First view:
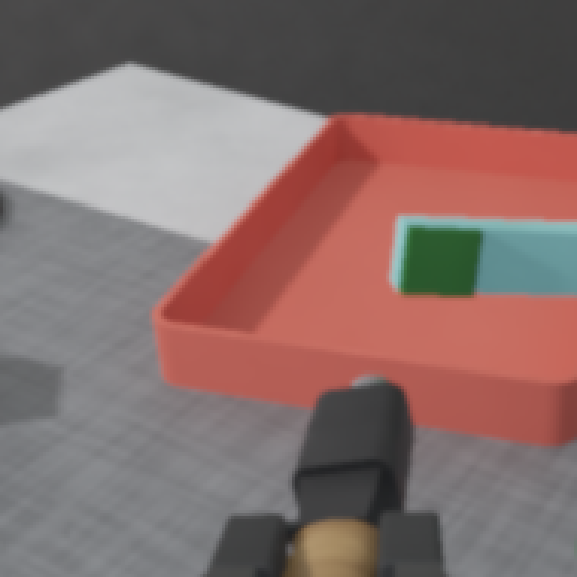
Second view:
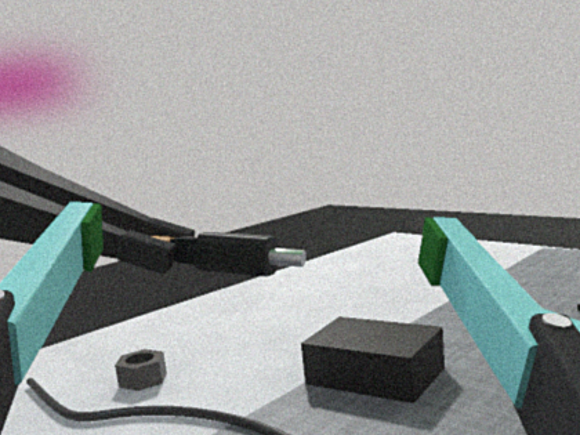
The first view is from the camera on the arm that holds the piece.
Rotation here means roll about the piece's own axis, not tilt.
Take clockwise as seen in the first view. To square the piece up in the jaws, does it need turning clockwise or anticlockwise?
clockwise
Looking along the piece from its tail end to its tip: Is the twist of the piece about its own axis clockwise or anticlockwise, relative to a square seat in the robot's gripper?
anticlockwise
